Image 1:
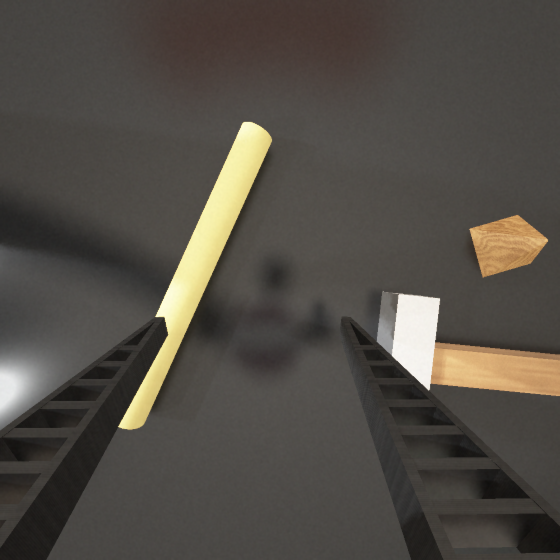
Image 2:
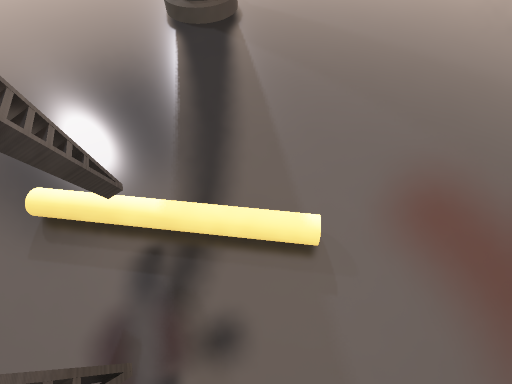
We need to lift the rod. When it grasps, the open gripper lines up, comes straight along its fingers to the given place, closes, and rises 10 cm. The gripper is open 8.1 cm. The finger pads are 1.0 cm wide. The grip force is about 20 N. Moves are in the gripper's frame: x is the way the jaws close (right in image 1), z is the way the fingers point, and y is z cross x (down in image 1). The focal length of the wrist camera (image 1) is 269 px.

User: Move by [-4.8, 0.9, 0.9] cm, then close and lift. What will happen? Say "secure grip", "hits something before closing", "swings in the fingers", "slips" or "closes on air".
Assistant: closes on air

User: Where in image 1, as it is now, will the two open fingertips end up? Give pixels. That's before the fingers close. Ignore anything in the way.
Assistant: [81, 329] and [241, 329]

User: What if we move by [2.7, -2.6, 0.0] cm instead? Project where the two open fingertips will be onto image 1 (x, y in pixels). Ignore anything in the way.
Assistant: [219, 274] and [409, 275]

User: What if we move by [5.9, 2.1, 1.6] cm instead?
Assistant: [291, 338] and [435, 338]

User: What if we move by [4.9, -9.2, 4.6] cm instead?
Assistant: [272, 107] and [442, 110]
